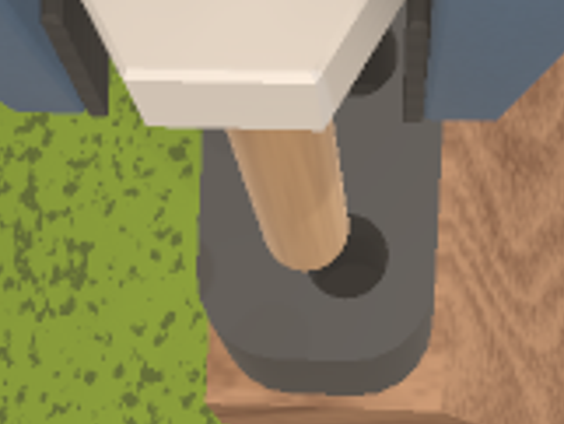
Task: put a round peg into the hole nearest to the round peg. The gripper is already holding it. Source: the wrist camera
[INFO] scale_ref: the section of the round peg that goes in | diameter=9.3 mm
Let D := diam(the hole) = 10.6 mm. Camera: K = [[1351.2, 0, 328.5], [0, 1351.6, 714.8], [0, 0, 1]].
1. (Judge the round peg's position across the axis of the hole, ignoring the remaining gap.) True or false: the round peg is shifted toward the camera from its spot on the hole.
True
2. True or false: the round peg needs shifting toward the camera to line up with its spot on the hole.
False
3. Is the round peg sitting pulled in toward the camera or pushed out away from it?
Pulled in toward the camera, 3 mm.
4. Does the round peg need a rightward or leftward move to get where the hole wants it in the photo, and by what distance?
Rightward, 4 mm
